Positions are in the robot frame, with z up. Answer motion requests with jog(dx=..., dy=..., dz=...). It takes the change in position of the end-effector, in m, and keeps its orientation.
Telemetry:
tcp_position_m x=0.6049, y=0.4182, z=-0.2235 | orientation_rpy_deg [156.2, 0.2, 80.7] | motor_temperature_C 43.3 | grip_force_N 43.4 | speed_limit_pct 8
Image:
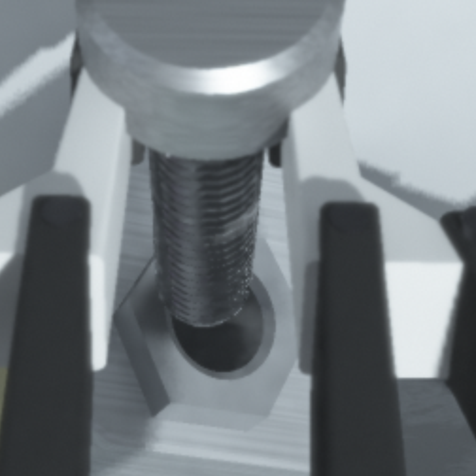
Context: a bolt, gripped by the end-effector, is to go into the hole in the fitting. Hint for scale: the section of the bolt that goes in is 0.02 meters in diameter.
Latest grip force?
43.4 N
